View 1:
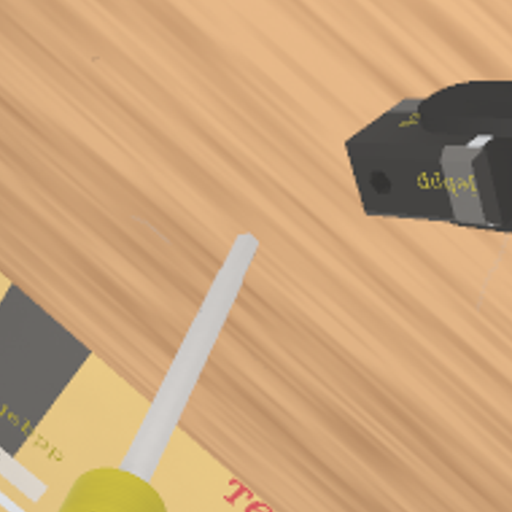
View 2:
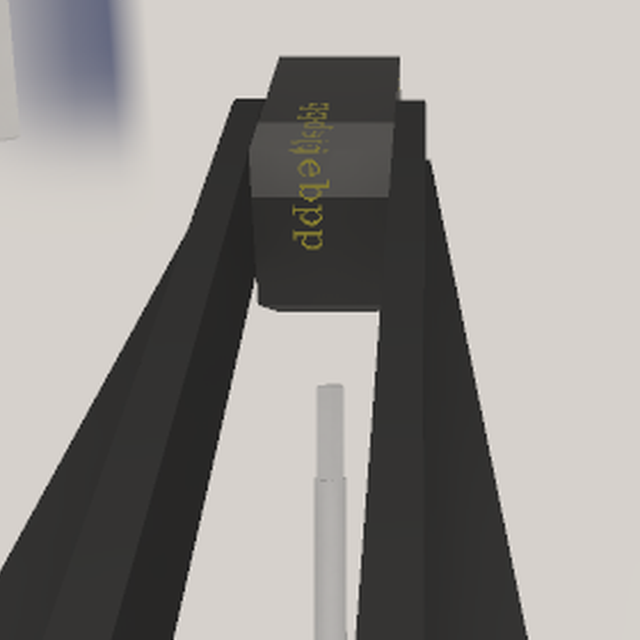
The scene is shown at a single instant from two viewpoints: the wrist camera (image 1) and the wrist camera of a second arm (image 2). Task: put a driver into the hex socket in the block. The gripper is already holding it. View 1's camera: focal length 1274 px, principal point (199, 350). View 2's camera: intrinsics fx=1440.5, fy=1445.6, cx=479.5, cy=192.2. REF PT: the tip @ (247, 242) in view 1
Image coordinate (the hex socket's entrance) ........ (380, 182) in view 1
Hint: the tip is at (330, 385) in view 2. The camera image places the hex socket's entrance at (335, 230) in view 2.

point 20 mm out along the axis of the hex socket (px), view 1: (290, 251)
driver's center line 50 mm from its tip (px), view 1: (137, 469)
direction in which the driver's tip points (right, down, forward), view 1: [0.26, -0.54, 0.80]
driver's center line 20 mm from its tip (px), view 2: (330, 572)
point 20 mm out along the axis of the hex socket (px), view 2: (340, 403)
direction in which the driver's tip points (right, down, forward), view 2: [-0.01, -1.00, 0.09]
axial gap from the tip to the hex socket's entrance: 21.6 mm
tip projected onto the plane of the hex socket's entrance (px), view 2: (323, 204)
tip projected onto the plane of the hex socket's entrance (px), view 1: (344, 170)
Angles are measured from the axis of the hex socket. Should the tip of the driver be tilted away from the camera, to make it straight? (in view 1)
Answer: No
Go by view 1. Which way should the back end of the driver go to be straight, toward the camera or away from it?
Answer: Away from the camera, by 26°.
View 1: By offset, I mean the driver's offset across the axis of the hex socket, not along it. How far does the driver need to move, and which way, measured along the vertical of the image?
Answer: 4.5 mm toward the bottom
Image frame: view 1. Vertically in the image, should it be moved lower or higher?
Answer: Lower
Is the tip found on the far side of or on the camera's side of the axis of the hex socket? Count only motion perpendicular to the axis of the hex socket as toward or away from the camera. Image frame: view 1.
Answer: far side
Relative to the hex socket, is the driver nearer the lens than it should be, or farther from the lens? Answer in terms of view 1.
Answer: Farther
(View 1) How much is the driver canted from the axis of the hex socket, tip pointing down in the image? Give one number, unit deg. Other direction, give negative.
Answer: -14
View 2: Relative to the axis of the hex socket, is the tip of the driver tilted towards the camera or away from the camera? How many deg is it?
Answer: away, 29°
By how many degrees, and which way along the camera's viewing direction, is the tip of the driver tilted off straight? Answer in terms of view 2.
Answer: 29° away from the camera
